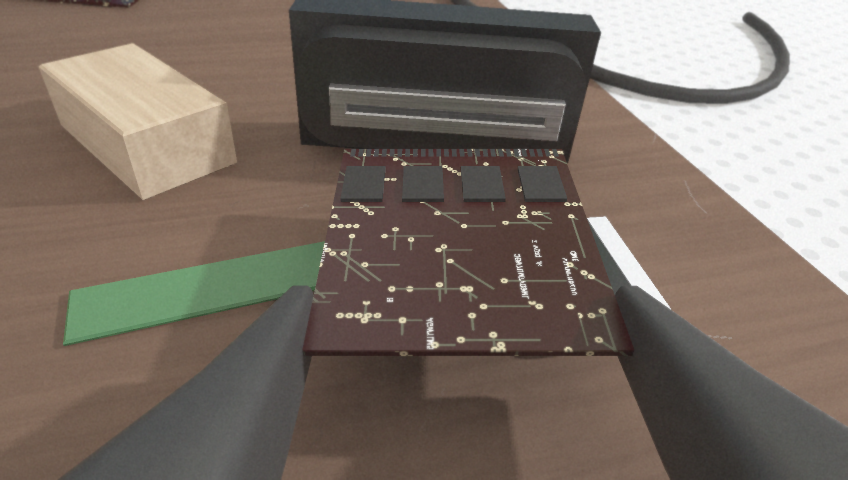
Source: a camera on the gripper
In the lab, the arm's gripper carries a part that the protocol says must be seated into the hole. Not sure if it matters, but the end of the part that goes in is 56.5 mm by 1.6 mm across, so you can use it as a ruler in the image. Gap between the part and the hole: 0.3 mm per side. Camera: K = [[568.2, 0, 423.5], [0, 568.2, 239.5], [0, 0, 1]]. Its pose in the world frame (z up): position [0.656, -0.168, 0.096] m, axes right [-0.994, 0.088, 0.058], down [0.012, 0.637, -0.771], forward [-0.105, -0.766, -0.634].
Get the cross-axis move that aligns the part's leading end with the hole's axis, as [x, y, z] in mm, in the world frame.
[2.0, -0.3, 0.1]
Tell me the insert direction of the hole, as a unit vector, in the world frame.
[-0.13, -0.99, 0.00]
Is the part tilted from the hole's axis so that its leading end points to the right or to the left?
left
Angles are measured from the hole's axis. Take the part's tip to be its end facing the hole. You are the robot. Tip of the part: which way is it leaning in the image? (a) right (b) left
b
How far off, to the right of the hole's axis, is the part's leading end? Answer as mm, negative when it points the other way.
+2.0
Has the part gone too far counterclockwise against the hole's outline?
Yes
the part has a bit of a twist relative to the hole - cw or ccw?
ccw
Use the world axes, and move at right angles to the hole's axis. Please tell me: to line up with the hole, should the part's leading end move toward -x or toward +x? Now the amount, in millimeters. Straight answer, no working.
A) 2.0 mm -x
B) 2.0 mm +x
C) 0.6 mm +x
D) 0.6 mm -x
B
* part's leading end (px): (452,151)
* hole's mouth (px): (445,115)
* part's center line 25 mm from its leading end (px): (457,208)
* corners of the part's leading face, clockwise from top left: (347,148), (558,148), (557,153), (348,153)
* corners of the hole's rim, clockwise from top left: (346,105), (545,118), (543,126), (347,112)
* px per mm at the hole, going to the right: 3.5
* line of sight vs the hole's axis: 27 degrees
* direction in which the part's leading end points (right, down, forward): [0.00, -0.64, 0.77]
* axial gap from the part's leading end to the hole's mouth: 19.4 mm
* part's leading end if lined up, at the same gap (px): (445,150)
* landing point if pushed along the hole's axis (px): (452,116)
